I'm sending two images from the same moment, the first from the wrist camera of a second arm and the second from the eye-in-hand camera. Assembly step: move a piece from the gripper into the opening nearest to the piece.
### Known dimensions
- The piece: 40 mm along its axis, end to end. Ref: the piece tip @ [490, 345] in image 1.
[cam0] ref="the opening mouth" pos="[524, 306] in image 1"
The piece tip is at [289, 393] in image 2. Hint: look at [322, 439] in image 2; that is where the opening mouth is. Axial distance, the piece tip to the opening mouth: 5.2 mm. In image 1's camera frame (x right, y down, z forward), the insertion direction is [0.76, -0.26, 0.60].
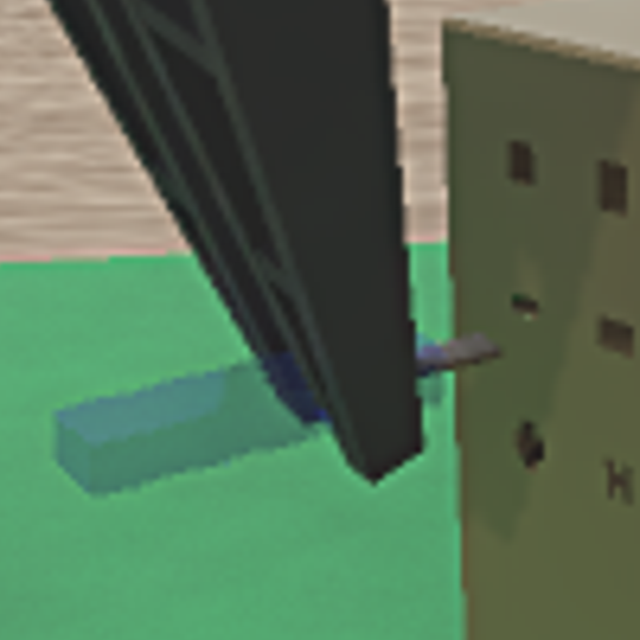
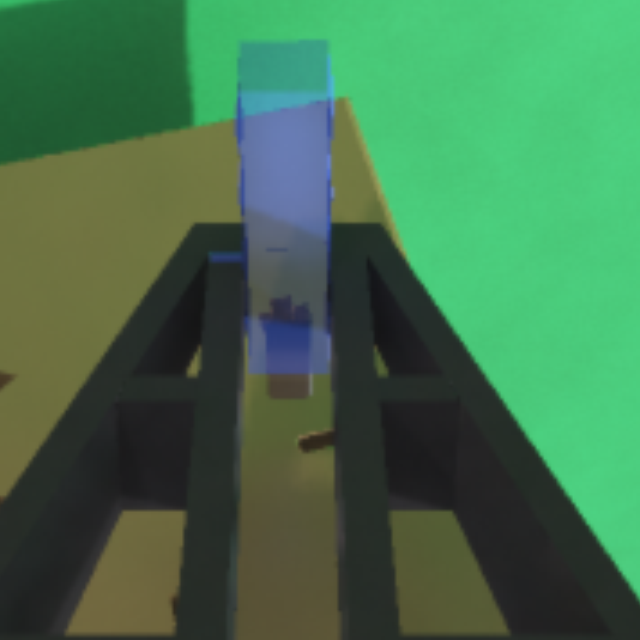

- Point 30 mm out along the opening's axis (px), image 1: [220, 370]
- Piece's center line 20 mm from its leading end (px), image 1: [287, 397]
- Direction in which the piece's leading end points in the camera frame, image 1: [0.75, -0.29, 0.59]
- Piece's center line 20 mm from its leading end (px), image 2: [286, 248]
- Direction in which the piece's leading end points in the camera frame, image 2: [0.01, 0.66, 0.75]
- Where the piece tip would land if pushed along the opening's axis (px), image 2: [289, 425]
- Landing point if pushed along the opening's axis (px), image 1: [540, 334]

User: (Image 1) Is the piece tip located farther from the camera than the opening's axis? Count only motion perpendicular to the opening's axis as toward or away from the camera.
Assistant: No

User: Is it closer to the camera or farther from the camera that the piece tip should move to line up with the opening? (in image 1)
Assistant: Farther

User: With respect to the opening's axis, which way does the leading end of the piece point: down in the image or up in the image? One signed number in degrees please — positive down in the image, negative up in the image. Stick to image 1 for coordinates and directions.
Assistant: -2

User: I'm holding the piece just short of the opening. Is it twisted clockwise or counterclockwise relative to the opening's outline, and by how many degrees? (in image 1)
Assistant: Clockwise, 14 degrees.

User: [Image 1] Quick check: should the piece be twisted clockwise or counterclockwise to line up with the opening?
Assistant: counterclockwise

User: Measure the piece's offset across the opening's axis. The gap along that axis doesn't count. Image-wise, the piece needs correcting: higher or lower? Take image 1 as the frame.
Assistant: Higher

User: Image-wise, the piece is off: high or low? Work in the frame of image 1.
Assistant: Low
